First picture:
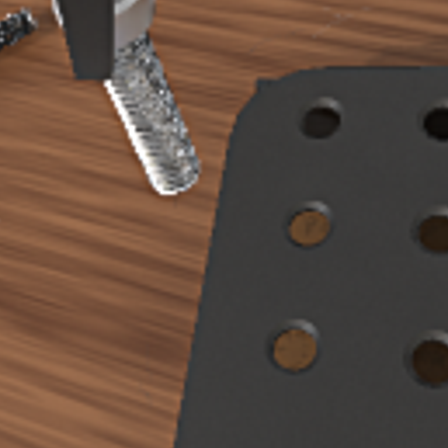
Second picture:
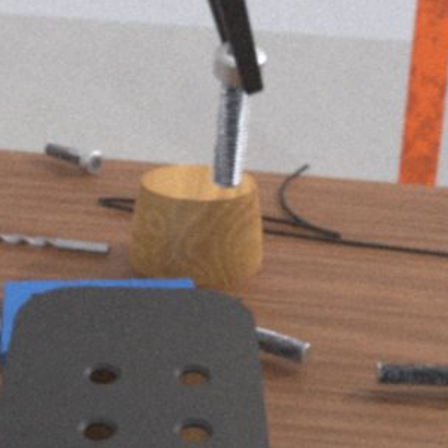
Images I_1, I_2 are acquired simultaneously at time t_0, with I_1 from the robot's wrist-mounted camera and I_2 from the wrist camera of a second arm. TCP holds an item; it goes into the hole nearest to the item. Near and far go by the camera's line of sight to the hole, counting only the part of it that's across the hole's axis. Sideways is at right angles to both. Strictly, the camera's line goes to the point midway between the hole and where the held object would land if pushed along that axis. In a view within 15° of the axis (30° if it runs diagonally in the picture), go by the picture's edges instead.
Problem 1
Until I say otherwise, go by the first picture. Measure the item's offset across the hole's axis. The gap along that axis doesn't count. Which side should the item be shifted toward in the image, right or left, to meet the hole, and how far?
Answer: Right, 5 mm

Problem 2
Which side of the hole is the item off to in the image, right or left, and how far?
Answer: Left, 5 mm

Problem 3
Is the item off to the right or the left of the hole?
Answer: It's off to the left.

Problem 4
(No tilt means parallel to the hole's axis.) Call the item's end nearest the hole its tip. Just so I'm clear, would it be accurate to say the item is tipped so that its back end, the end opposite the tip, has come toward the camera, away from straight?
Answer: No

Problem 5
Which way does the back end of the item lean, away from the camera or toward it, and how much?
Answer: Away from the camera, 7.9 degrees.

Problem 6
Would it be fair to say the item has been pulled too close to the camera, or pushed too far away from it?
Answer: pushed
